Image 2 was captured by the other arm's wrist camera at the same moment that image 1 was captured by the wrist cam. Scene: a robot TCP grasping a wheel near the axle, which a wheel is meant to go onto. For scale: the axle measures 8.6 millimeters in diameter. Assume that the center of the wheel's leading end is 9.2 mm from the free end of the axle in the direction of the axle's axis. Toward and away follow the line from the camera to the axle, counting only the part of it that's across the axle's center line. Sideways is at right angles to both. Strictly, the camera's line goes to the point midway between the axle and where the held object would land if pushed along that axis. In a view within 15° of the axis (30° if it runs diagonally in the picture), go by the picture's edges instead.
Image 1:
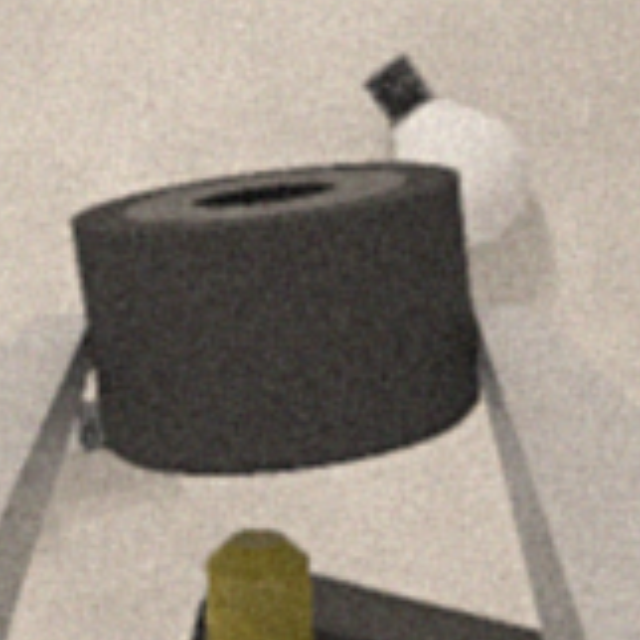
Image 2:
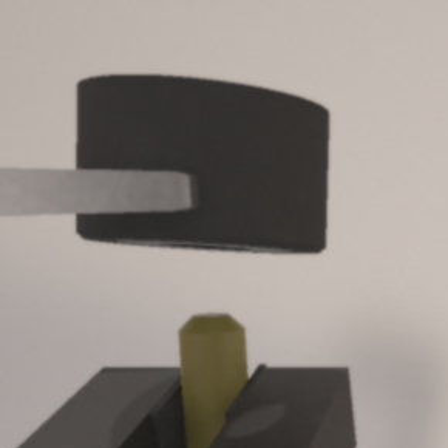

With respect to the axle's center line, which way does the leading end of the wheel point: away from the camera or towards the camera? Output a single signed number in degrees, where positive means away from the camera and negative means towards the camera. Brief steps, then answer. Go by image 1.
If it were straight, the wheel would be seen about 73° from end-on
It's seen about 76° from end-on
Its back end leans 76 - 73 = 3° away from the camera, so its leading end points towards the camera
Final answer: -3

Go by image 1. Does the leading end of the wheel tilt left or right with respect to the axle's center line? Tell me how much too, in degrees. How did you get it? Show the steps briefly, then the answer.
Leading end at (293, 425)
10 mm back along its center line: (277, 302)
If it were straight, that would be at (290, 303)
The difference has a component of 12.2 px left
At about 12.77 px/mm, that's 12.2 / 12.77 = 1.0 mm
Its back end leans asin(1.0 / 10) = 6° that way, so its leading end points right
Final answer: Right, 6°

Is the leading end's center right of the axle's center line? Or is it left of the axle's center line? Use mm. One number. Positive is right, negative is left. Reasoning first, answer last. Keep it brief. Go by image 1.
Leading end at (293, 425), axle at (257, 537)
Gap along the axis ≈ 9.2 mm
Pushed straight on, it lands at (295, 533)
Its miss has a component of 38.5 px right
Scale that way ≈ 12.31 px/mm
Offset = 38.5 / 12.31 = 3.1 mm
Final answer: 3.1

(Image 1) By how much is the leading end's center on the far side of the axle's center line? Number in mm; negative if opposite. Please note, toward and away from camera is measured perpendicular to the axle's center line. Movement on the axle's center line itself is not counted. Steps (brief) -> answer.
Image 1: leading end at (293, 425), axle at (257, 537)
Image 2: leading end at (206, 247), axle at (210, 314)
Let g be the gap along the axis, d the offset away from image 1's camera, and s the offset to the right in image 1
s ≈ 3.1 mm
In image 1 it looks 8.9 mm out along the axis: 0.94 g + 0.35 d = 8.9
In image 2 it looks 0.0 mm across the axis (right is positive): 0.97 d - 0.24 s = 0.0
Solving: g = 9.2 mm, d = 0.8 mm
Final answer: 0.8
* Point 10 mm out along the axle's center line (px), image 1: (253, 419)
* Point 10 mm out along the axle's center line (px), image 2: (205, 240)
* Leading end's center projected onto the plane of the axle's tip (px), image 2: (211, 317)

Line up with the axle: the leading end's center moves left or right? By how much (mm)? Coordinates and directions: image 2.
0.0 mm
